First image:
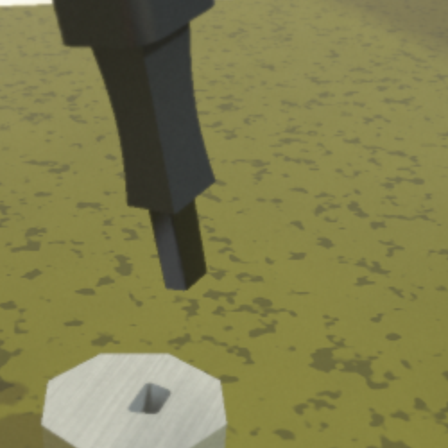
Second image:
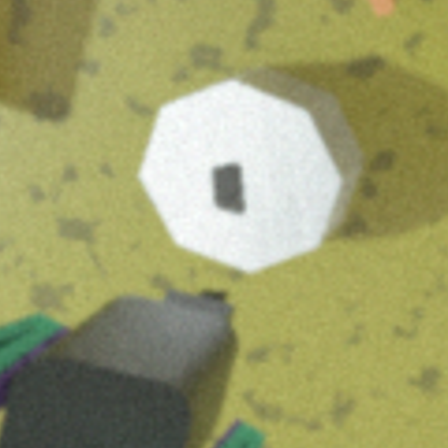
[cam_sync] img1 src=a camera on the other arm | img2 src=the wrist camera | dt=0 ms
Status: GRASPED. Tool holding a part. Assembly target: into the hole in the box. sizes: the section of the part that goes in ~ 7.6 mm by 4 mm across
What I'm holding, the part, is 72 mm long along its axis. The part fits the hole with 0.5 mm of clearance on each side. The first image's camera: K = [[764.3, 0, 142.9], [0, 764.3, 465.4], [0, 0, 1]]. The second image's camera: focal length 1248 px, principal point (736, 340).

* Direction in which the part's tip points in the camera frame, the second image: [-0.24, -0.21, 0.95]
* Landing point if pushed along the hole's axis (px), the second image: (237, 284)
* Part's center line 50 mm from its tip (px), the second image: (138, 393)
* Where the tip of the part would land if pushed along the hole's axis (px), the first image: (185, 349)
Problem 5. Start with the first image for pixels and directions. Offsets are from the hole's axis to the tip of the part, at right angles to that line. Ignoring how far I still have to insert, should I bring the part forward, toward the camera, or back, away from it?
I should bring it forward.
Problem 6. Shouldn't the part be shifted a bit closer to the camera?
Yes
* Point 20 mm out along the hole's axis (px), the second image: (183, 220)
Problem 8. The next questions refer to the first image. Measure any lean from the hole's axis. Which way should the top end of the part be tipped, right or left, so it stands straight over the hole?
It should be tipped right.
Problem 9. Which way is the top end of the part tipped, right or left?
It's tipped left.
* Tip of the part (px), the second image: (209, 311)
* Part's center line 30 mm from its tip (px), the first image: (150, 87)
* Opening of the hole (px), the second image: (228, 188)
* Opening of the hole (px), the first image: (150, 399)
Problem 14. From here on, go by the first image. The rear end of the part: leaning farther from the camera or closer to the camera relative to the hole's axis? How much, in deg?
Closer, 4°
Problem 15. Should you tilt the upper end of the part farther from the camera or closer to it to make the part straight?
farther
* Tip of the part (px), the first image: (188, 279)
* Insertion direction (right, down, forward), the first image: [0.00, 0.76, 0.65]
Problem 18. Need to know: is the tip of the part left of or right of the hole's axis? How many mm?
Right, 5.5 mm
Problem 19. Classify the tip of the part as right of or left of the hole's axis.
Right
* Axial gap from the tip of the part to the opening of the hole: 13.4 mm
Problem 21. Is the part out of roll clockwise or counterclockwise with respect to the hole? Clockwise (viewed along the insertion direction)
Clockwise
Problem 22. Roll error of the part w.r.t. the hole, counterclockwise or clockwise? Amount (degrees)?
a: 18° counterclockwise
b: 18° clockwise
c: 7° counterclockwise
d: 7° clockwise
b
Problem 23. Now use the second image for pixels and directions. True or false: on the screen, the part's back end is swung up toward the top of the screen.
True
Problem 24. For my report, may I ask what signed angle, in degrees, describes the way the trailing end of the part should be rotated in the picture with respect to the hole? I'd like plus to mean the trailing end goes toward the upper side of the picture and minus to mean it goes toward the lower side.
-7°
